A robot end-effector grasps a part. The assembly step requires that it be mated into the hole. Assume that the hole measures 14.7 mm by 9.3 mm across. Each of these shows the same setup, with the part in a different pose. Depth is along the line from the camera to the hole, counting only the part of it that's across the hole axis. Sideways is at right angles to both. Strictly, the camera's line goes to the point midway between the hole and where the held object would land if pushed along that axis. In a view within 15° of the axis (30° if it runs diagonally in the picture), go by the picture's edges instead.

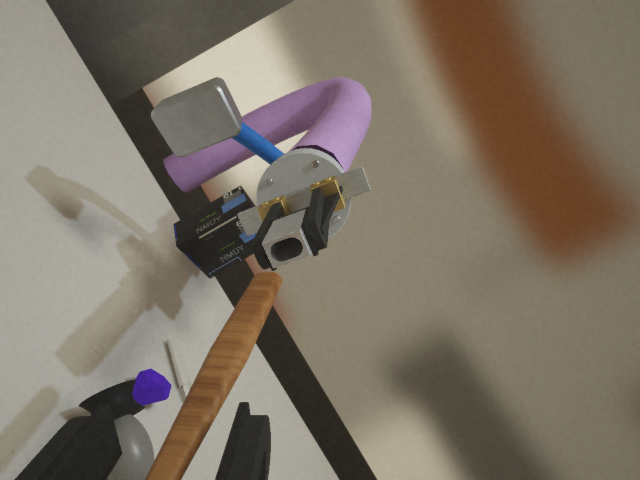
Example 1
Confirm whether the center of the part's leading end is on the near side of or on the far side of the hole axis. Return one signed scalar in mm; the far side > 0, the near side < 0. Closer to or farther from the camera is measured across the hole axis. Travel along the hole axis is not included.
9

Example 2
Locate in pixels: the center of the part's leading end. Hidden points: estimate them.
(270, 276)

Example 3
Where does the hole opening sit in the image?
(286, 249)

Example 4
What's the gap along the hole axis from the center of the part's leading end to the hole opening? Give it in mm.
12 mm

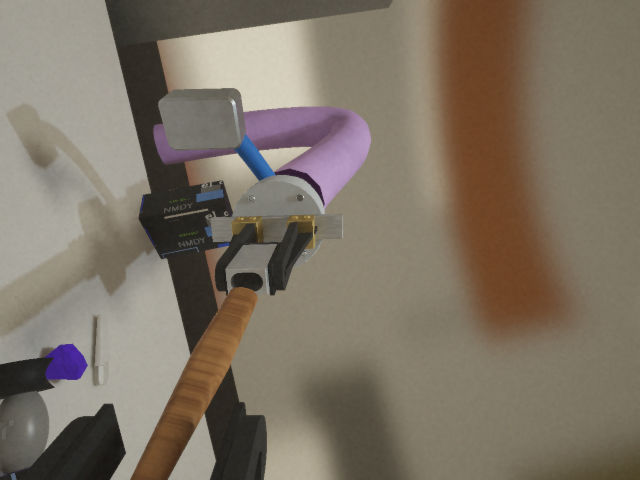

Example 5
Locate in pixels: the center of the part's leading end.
(245, 292)

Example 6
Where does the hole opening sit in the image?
(246, 282)

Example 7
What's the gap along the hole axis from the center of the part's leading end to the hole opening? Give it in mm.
10 mm

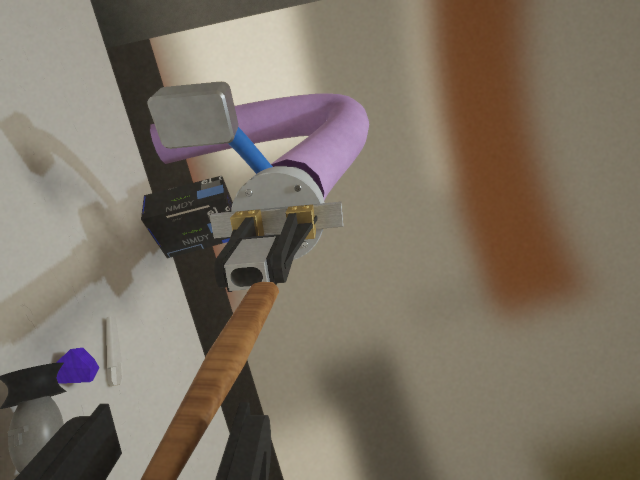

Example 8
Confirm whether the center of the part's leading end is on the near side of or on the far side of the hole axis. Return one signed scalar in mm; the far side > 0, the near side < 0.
-5

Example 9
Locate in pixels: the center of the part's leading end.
(266, 286)

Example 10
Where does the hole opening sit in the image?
(246, 277)

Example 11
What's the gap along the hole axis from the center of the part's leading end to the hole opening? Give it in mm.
11 mm

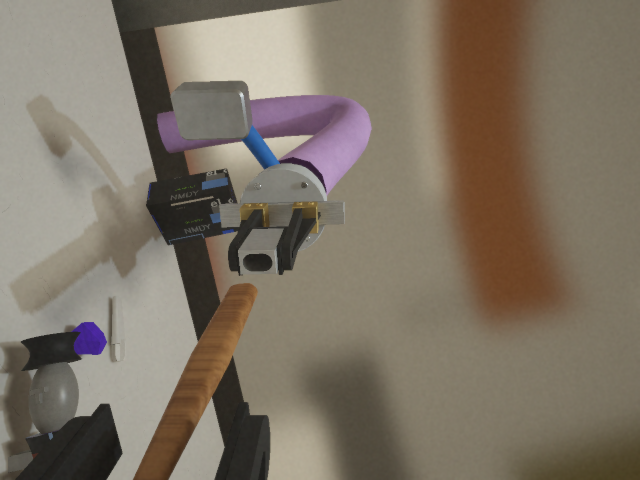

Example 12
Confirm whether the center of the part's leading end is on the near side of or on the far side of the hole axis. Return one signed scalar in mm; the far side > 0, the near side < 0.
0

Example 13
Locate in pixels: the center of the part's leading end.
(245, 287)

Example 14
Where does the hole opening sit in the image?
(257, 262)

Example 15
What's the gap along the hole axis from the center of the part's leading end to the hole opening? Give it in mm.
28 mm

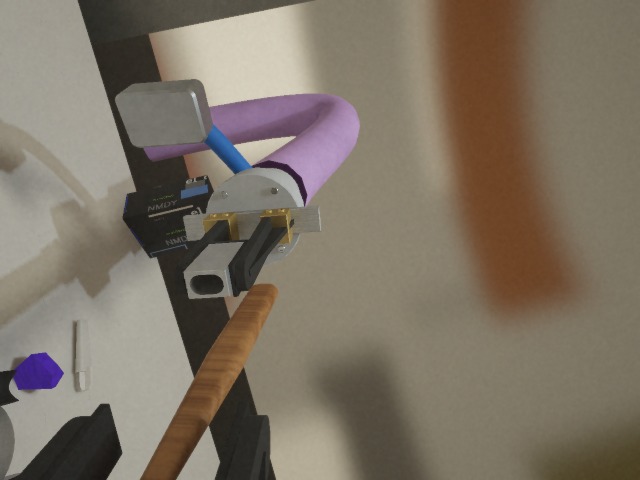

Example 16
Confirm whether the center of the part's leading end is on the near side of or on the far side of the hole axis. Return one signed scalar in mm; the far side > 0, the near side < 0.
-13

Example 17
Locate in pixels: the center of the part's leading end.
(266, 287)

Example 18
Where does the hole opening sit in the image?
(206, 284)

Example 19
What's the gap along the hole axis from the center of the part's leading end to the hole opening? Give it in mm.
2 mm

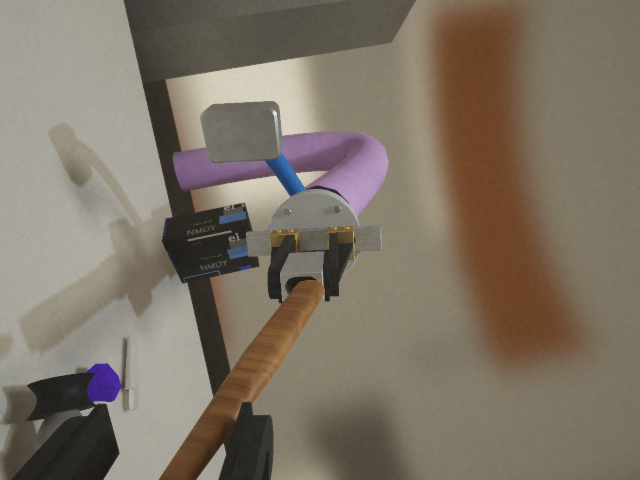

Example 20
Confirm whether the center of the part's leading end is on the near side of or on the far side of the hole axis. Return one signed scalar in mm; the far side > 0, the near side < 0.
-4

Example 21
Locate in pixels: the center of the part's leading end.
(313, 284)

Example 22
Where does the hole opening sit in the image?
(302, 287)

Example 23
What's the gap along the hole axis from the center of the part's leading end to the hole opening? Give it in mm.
7 mm
